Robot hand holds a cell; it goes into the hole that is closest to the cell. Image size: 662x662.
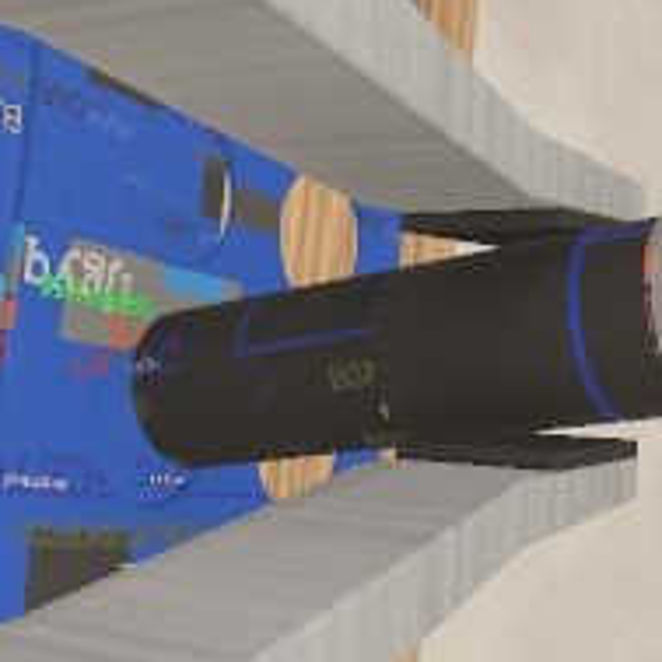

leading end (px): x=187, y=390
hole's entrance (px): x=158, y=423
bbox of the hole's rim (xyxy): [95, 341, 214, 505]
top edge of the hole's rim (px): x=165, y=341
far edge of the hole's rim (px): x=214, y=426
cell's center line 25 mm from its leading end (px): x=339, y=366
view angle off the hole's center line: 46°
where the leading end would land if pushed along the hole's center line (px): x=143, y=387
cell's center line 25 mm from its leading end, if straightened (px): x=341, y=398
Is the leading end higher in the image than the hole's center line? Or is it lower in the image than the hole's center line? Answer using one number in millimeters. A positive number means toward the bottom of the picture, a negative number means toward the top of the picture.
-4.7
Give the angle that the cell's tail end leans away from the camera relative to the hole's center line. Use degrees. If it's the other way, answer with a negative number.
-1
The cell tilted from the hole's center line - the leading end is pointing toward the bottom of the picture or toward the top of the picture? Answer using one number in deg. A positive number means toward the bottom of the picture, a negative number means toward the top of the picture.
+9
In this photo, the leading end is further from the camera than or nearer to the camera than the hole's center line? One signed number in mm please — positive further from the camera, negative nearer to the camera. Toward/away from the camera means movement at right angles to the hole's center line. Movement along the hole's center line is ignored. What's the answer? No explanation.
-3.5
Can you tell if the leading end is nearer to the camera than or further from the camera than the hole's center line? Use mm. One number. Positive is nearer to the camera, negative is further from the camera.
+3.5
